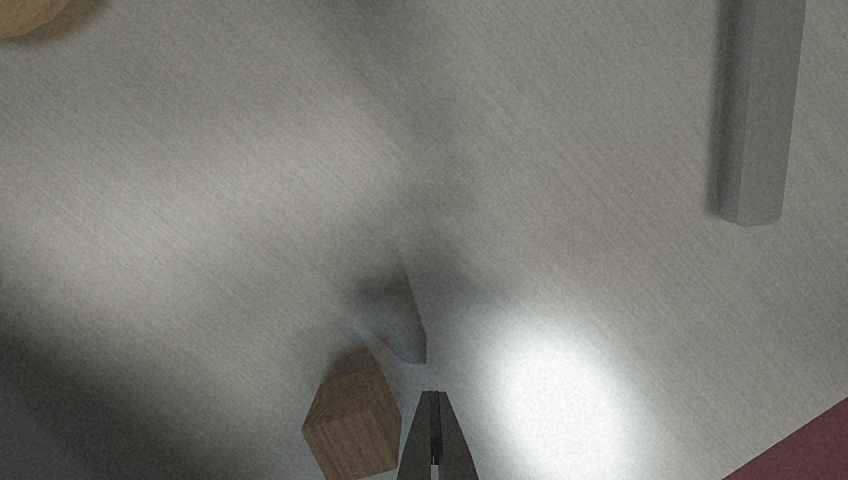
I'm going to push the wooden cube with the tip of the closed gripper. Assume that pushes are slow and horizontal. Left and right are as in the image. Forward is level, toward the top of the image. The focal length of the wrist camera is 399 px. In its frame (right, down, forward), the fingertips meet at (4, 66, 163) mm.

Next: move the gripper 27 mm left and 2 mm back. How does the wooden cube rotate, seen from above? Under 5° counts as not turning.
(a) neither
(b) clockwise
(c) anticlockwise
c

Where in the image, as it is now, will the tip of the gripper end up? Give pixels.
(366, 406)

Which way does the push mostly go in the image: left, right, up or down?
left

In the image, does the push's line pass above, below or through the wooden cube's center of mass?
Above it

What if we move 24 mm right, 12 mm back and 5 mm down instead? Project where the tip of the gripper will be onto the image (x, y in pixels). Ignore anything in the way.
(488, 418)

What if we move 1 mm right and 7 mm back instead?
(435, 416)

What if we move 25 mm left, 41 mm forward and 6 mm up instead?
(365, 317)

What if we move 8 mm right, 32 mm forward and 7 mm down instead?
(454, 323)

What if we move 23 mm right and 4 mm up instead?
(491, 409)

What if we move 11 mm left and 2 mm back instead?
(407, 406)
